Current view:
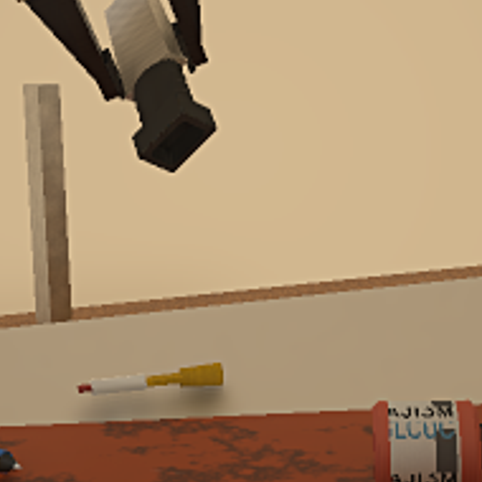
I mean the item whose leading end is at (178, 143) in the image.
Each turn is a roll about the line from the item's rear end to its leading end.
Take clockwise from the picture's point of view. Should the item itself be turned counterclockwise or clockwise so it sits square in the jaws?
Clockwise
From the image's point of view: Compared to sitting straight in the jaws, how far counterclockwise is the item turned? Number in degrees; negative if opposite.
32
